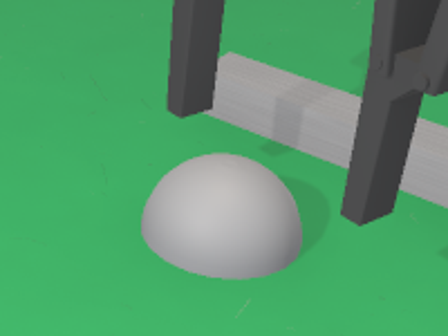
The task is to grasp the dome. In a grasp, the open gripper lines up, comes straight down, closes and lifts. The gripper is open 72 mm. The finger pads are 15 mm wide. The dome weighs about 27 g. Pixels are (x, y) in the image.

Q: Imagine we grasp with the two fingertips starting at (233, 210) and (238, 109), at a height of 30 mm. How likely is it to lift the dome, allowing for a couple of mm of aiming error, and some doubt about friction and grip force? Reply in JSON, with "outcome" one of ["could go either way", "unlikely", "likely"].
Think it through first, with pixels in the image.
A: Way in: clear.
Between the pads: nothing. They close 2 mm short of it.
Answer: {"outcome": "unlikely"}
